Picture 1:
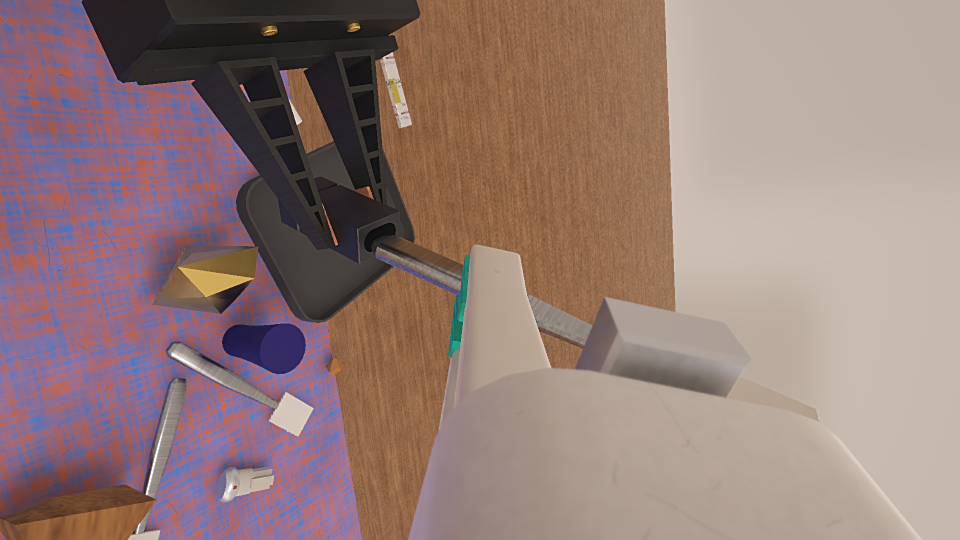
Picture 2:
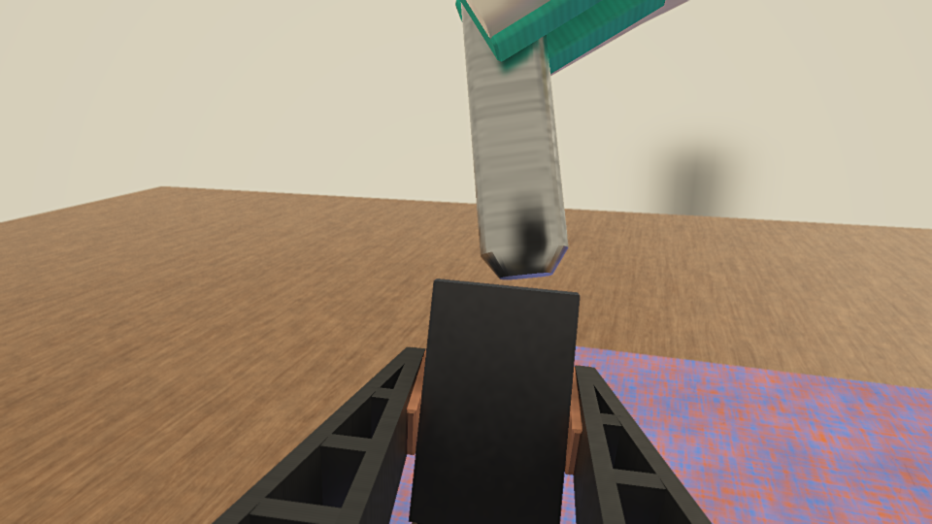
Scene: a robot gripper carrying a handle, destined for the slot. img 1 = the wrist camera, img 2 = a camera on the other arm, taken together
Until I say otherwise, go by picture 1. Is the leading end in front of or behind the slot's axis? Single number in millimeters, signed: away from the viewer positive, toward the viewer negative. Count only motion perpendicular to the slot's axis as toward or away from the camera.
-2

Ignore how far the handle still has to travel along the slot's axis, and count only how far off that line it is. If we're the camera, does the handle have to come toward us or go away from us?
away from us

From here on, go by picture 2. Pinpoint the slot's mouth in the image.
(506, 286)

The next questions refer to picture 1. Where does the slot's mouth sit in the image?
(380, 237)

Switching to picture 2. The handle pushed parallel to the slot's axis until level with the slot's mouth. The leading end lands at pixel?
(525, 288)

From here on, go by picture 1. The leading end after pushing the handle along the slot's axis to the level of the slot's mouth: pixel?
(374, 241)

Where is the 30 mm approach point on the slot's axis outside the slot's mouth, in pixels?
(439, 265)

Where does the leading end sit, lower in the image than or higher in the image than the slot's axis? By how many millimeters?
lower, 2 mm

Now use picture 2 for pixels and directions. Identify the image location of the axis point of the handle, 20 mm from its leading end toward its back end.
(515, 159)

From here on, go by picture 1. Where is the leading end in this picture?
(378, 242)

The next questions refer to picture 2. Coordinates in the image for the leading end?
(526, 276)

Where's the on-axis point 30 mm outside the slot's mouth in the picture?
(523, 105)

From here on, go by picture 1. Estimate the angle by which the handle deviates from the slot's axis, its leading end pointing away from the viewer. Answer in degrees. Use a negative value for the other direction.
-12

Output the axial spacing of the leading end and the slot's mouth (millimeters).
2 mm

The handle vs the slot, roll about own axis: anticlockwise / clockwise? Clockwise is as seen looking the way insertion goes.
clockwise

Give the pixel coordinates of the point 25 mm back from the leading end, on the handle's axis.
(434, 268)

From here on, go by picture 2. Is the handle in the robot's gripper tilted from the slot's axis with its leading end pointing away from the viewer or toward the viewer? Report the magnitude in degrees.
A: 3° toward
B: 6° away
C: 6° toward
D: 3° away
C

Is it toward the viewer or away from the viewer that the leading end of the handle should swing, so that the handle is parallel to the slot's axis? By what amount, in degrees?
away, 6°
